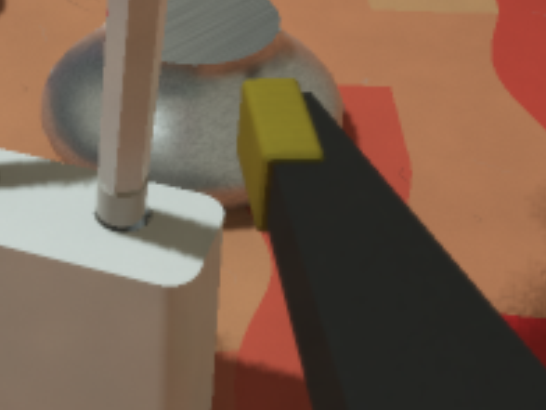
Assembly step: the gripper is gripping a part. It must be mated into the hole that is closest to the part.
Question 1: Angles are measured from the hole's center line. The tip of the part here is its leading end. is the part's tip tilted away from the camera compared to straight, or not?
yes
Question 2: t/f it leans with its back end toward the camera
true
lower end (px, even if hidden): [120, 209]
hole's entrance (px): [122, 213]
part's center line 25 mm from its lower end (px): [127, 127]
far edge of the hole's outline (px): [122, 196]
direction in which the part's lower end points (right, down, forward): [-0.01, 0.63, 0.77]
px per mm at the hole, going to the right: 5.1
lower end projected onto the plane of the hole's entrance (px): [120, 218]
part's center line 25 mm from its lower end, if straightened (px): [119, 104]
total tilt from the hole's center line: 15 degrees
